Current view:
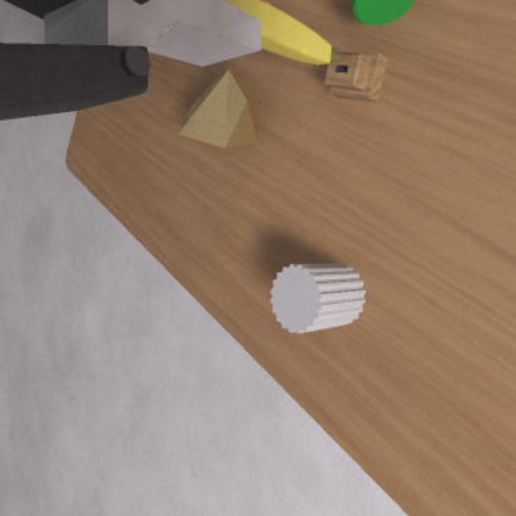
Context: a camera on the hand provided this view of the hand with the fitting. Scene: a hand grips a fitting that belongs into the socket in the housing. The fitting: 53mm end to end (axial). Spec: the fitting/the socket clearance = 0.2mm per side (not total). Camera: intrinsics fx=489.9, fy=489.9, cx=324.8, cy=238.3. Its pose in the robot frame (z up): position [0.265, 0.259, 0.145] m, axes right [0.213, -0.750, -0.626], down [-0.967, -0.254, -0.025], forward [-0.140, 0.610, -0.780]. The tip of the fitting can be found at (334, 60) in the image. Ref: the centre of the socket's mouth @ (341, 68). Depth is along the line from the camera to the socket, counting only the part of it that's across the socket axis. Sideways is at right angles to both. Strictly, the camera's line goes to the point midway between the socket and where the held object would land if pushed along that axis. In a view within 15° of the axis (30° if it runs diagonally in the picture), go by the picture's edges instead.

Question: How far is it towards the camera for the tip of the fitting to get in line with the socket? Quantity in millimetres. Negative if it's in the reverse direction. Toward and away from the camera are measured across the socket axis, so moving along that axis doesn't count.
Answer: -3
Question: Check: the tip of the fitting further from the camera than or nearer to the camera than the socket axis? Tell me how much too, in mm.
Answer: 3 mm nearer
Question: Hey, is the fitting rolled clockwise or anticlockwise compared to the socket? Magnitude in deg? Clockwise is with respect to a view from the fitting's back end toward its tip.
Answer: Hard to tell from this view: somewhere between 3° anticlockwise and 34° anticlockwise. A closer look or another angle would help.
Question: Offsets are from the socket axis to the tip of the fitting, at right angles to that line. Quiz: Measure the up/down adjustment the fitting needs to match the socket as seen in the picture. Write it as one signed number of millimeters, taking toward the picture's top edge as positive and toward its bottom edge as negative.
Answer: -1 mm
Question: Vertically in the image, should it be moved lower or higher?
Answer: Lower
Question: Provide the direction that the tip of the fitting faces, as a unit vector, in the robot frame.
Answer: [0.02, 0.02, -1.00]
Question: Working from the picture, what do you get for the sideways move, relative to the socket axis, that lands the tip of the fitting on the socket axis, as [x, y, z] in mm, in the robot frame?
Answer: [-0.3, 3.5, 0.0]
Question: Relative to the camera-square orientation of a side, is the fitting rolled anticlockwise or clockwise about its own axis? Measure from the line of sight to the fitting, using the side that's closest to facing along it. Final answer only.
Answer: Anticlockwise
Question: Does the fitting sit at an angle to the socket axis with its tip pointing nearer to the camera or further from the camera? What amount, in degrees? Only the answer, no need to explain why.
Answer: 1° further
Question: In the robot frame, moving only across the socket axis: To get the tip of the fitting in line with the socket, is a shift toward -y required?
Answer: No
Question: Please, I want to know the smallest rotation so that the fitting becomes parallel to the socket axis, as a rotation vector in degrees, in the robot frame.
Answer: [-1, 1, 0]
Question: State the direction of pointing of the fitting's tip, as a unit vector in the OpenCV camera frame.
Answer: [0.62, 0.00, 0.79]
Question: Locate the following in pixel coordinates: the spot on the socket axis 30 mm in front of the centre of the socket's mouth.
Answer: (272, 34)
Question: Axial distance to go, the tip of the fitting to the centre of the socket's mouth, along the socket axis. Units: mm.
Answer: 8 mm
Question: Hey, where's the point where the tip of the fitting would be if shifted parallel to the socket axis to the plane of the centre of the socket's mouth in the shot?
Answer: (350, 68)
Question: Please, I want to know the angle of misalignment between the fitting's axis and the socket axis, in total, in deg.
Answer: 1
